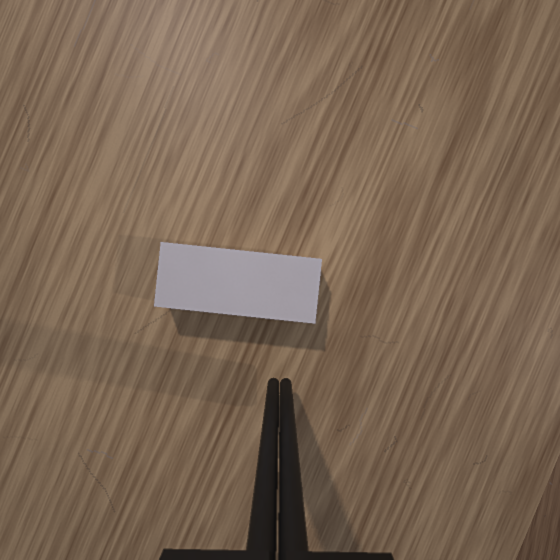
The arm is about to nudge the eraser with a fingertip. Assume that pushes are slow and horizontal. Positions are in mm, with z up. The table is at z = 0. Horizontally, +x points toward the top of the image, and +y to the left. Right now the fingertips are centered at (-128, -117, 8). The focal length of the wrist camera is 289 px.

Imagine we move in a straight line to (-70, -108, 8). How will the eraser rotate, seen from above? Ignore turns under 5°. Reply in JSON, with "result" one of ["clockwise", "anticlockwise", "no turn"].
{"result": "anticlockwise"}

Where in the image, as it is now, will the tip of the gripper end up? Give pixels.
(258, 249)

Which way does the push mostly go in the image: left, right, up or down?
up

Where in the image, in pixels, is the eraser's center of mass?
(240, 282)
